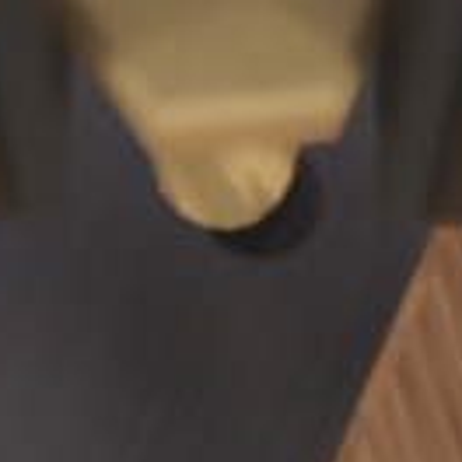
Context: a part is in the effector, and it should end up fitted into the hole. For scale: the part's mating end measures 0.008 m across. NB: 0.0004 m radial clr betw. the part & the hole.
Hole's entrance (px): [259, 199]
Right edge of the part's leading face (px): [289, 164]
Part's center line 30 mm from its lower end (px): [227, 38]
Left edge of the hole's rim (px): [201, 197]
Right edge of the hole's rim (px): [316, 200]
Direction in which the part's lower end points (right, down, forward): [-0.13, 0.18, 0.97]
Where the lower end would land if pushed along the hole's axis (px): [235, 255]

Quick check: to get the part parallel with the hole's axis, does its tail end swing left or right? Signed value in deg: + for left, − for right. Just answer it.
2

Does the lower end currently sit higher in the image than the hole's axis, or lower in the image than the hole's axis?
Lower

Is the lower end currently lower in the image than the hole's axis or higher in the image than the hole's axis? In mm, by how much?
Lower, 4.4 mm

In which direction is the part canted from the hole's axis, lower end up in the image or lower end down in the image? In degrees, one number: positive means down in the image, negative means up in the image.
-2

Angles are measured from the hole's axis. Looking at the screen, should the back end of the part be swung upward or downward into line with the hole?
upward

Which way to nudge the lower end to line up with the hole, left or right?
Right

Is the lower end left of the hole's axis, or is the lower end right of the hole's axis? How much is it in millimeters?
Left, 1.7 mm
